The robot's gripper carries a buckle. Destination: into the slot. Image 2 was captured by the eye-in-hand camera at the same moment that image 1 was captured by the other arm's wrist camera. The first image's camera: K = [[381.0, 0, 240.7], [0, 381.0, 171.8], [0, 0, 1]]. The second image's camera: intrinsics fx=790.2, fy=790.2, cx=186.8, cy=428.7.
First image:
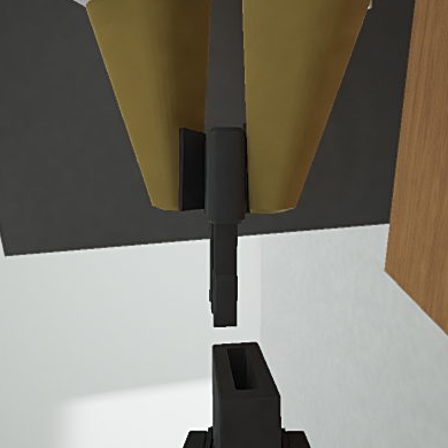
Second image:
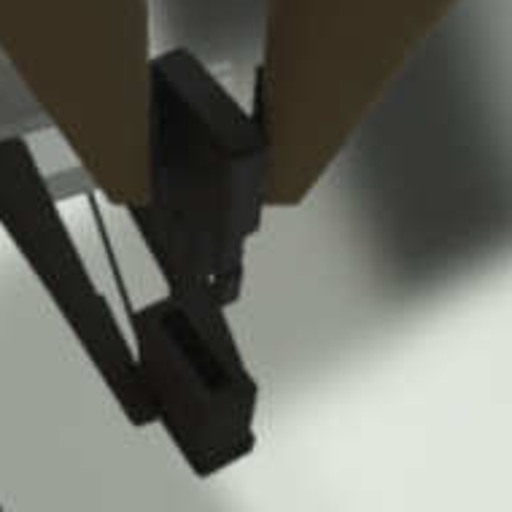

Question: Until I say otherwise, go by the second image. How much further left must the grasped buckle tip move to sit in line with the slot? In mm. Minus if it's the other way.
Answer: 0.9
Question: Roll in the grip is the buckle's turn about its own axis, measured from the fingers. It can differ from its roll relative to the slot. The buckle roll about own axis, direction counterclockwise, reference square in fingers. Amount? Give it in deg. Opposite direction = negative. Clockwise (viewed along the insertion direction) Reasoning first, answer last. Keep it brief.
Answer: Across its leading end, its midline runs from (191, 275) to (213, 265)
Square in the fingers, that would run from (189, 270) to (214, 270)
So it's rolled about 31° counterclockwise
=> 31
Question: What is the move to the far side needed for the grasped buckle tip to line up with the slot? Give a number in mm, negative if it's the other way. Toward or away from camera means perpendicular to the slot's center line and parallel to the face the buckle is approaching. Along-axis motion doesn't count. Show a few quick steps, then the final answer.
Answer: The second image: leading end at (202, 270), slot at (194, 349)
The first image: leading end at (221, 311), slot at (241, 366)
Let g be the gap along the axis, d the offset away from the second image's camera, and s the offset to the right in the second image
s ≈ 0.9 mm
In the second image it looks 16.1 mm out along the axis: 0.54 g + 0.84 d = 16.1
In the first image it looks 11.7 mm out along the axis: 0.91 g - 0.37 d + 0.19 s = 11.7
Solving: g = 16.2 mm, d = 8.7 mm
=> -8.7
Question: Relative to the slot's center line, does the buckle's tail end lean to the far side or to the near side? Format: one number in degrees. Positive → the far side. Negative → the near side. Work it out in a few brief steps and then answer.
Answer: If it were straight, the buckle would be seen about 38° from end-on
It's seen about 38° from end-on
Its tail end leans 38 - 38 = 0°
=> 0
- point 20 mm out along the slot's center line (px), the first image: (240, 288)
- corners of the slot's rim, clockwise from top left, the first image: (226, 348), (246, 347), (260, 388), (235, 390)
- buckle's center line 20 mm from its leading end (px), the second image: (204, 200)
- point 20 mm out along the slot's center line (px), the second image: (197, 293)
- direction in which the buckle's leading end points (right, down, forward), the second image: [0.00, 0.45, 0.89]
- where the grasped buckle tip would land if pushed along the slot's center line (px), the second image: (200, 316)
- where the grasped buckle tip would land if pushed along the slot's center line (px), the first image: (222, 380)
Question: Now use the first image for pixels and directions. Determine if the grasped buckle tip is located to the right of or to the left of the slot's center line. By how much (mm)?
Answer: 4.8 mm left
